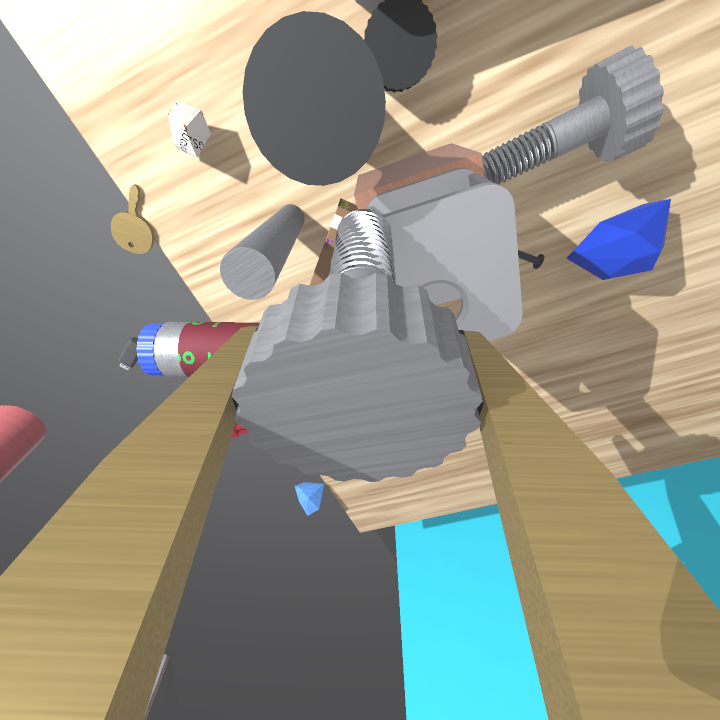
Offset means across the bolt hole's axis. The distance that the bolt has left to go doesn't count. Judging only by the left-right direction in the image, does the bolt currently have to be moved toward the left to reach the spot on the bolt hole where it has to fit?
No
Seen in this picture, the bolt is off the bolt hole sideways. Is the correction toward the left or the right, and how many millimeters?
Toward the right, 21.3 mm
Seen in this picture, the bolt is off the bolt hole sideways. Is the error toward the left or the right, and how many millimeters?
Toward the left, 21.3 mm
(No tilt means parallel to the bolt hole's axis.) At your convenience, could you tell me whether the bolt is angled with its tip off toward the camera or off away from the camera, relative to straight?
Toward
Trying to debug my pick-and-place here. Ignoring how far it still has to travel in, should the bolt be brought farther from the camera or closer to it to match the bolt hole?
Farther
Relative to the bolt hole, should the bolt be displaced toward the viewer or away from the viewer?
Away from the viewer
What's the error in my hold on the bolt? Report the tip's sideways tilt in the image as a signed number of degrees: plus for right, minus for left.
3°
